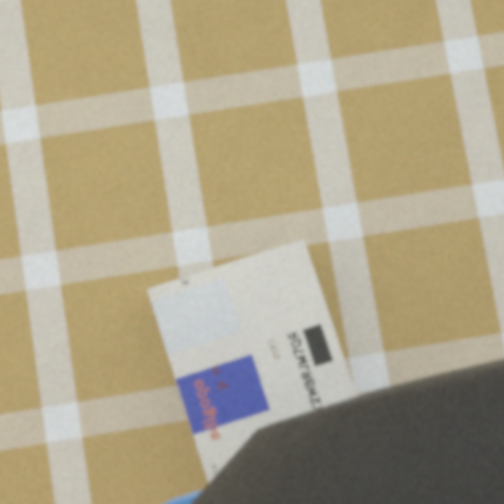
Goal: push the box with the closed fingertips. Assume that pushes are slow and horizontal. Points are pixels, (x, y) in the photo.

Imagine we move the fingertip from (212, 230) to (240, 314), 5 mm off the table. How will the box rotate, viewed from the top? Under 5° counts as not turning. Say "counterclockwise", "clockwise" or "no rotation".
no rotation
